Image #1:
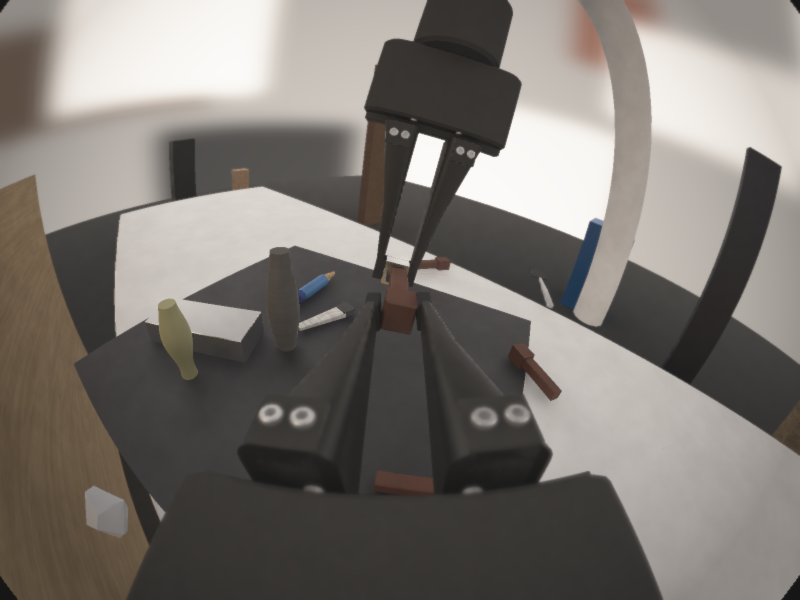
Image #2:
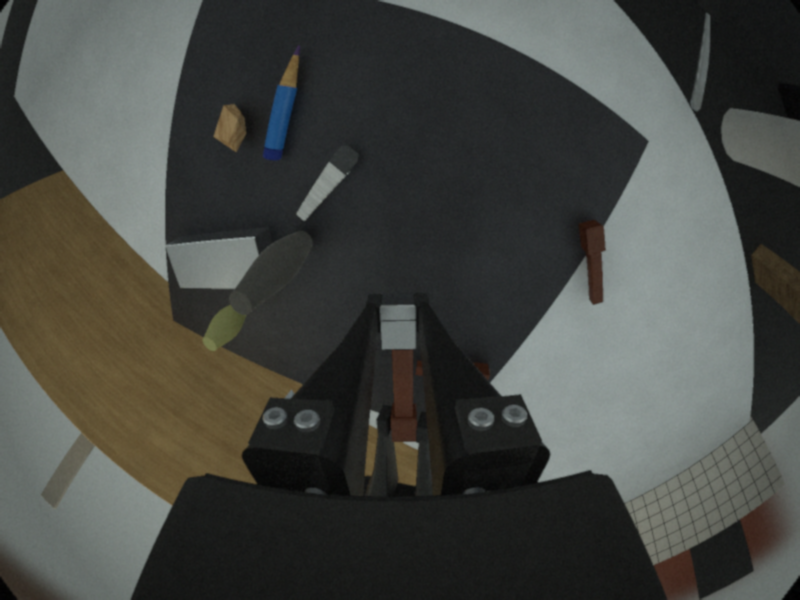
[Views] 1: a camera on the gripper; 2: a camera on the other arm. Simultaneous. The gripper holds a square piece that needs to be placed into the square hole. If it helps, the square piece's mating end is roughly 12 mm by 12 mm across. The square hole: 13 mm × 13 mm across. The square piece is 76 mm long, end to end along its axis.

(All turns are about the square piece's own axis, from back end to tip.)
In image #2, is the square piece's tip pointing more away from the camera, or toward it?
toward

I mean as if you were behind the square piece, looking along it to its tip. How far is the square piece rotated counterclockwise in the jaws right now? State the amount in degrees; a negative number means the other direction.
-14

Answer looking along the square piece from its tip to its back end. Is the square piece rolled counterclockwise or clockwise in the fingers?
counterclockwise

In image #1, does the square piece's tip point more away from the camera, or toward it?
away
